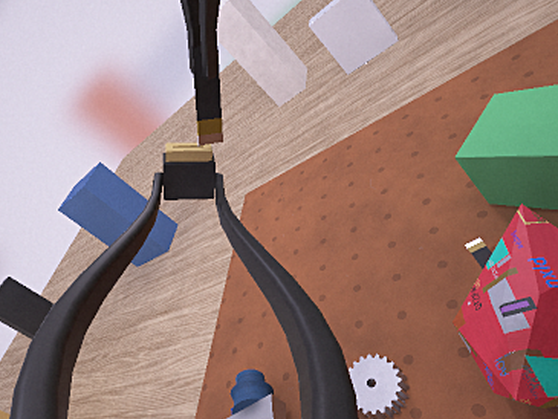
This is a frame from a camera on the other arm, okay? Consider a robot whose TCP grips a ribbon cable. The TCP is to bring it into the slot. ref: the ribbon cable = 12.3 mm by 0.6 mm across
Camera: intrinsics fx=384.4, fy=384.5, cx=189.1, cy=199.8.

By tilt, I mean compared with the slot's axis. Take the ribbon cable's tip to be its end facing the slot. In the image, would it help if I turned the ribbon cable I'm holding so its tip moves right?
No
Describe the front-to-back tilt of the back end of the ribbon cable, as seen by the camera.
Leaning away from the camera
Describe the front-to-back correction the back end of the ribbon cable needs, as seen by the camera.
Leaning toward the camera
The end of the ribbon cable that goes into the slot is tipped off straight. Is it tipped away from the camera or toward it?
toward
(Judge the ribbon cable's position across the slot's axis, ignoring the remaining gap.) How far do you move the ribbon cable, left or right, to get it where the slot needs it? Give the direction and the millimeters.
9 mm left
